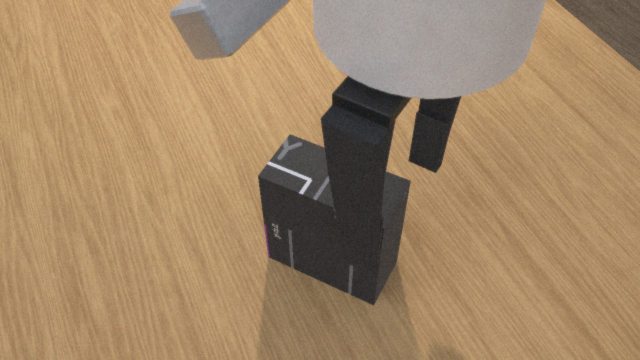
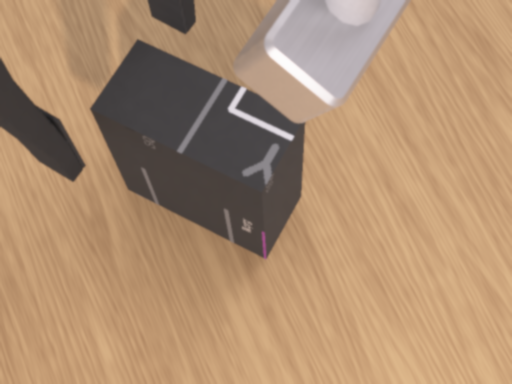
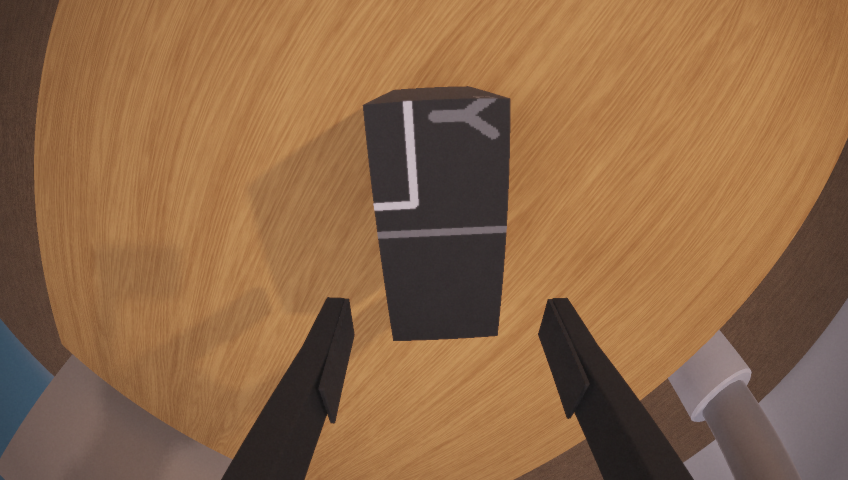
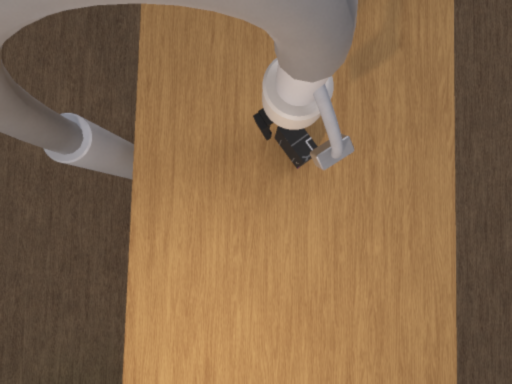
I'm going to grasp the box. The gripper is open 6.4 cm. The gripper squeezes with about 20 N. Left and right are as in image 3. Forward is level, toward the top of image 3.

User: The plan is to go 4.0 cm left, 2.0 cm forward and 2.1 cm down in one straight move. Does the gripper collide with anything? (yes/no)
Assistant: yes
